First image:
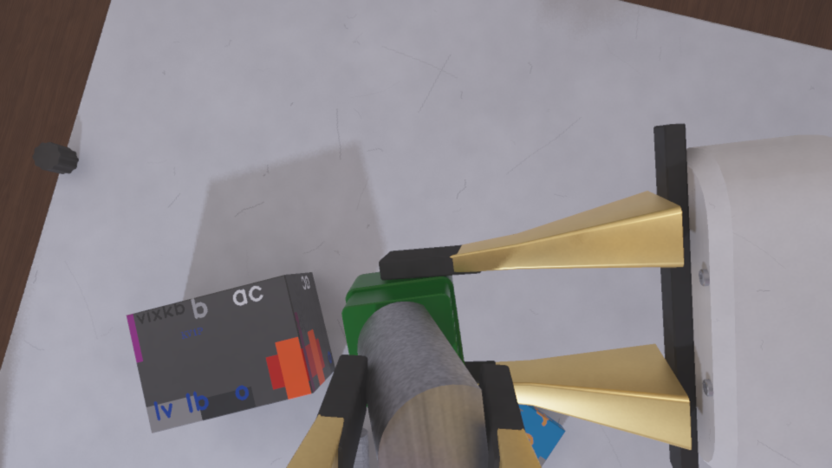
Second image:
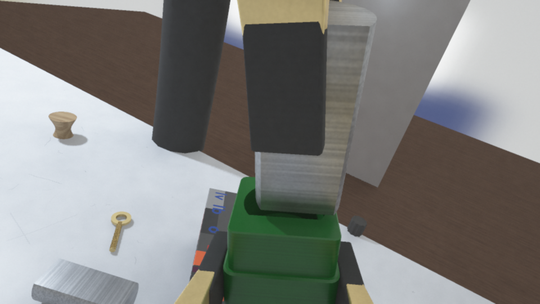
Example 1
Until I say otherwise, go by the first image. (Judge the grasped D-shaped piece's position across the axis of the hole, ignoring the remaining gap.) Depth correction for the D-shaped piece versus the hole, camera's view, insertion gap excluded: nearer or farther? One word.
farther
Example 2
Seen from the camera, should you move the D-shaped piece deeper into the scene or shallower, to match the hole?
Deeper
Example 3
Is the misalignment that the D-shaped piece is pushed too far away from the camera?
No
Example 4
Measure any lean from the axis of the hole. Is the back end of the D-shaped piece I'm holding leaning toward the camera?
Yes.
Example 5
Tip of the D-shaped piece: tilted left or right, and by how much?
Left by 12.3°
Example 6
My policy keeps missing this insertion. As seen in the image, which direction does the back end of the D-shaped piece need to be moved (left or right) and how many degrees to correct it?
Left, 12.3 degrees
